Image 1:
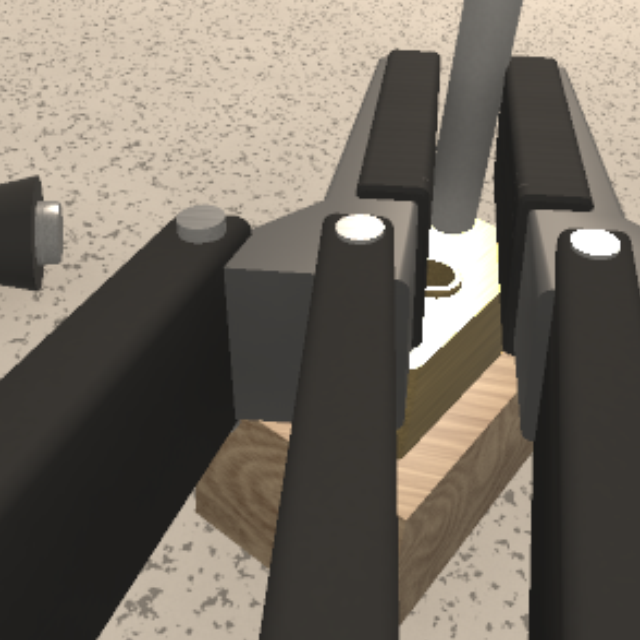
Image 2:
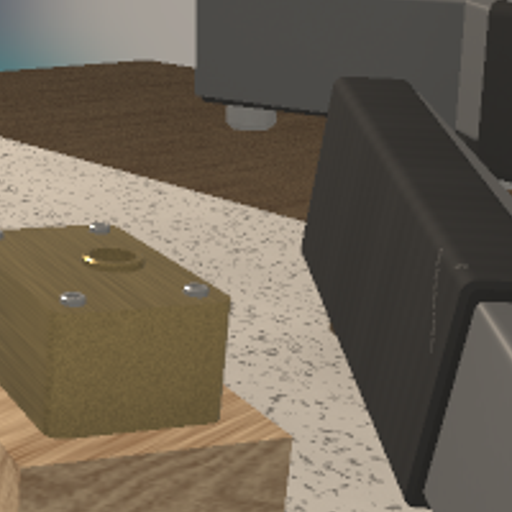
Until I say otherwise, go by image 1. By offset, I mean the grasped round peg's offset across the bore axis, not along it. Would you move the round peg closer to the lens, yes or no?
No

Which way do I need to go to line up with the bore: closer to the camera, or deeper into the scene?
Deeper into the scene.

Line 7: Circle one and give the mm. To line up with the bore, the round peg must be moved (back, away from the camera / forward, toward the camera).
Back, away from the camera, 27.3 mm

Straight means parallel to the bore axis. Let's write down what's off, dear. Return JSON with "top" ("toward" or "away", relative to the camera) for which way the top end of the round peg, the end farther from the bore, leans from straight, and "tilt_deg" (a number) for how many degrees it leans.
{"top": "away", "tilt_deg": 3}

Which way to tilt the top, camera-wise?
Toward the camera.

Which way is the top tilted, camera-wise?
Away from the camera.
